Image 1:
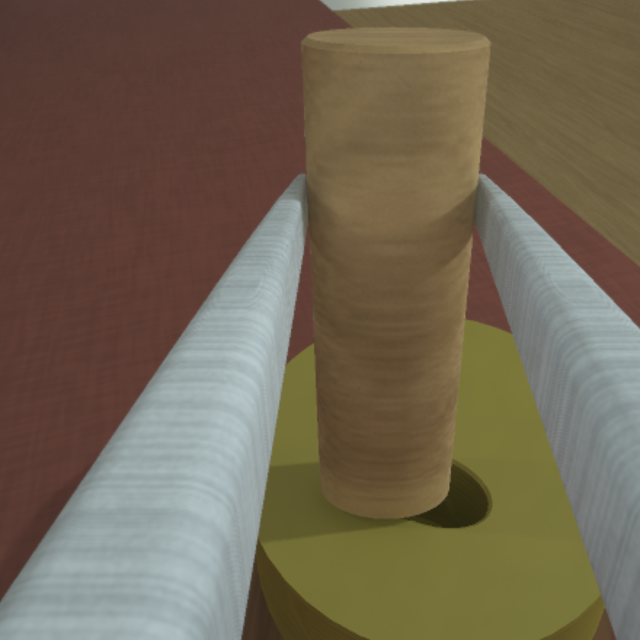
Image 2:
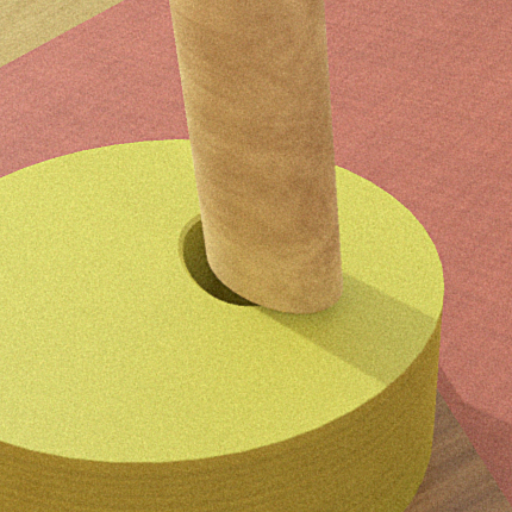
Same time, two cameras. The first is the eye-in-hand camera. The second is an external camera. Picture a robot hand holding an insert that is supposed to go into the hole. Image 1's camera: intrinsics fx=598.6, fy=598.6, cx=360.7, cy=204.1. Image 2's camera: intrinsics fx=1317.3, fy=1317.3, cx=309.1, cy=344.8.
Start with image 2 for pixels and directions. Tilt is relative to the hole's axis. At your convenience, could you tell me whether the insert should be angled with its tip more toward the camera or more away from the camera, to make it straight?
Toward
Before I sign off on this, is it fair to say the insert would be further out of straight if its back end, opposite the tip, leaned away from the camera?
No
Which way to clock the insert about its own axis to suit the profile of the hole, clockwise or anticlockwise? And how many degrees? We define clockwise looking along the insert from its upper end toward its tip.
Clockwise, 22°
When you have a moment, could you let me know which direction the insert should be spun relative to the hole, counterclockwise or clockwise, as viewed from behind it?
Clockwise
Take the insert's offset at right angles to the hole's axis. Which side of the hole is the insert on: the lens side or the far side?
the lens side
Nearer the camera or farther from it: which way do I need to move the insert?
Farther from it.
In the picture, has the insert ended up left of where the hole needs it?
No
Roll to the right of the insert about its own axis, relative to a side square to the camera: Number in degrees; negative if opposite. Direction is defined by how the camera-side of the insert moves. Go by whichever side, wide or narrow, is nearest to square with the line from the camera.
36
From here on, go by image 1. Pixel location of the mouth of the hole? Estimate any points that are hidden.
(424, 484)
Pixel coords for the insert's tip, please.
(384, 487)
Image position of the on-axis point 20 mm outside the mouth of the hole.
(427, 440)
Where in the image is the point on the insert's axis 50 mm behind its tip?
(387, 353)
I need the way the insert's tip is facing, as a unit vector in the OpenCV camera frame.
[0.00, 0.90, 0.44]
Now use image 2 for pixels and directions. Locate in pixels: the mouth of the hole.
(235, 255)
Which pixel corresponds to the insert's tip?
(274, 272)
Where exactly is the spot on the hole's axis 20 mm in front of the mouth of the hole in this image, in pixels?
(232, 176)
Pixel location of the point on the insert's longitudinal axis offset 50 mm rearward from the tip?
(251, 65)
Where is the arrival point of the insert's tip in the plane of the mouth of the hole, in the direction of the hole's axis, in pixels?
(274, 276)
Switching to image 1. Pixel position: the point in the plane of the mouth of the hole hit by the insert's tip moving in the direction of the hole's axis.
(384, 489)
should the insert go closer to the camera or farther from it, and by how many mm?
farther from the camera, 2 mm
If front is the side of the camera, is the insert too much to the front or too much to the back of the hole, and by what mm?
Too much to the front, 2 mm.
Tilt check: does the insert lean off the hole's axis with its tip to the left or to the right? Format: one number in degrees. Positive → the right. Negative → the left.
0
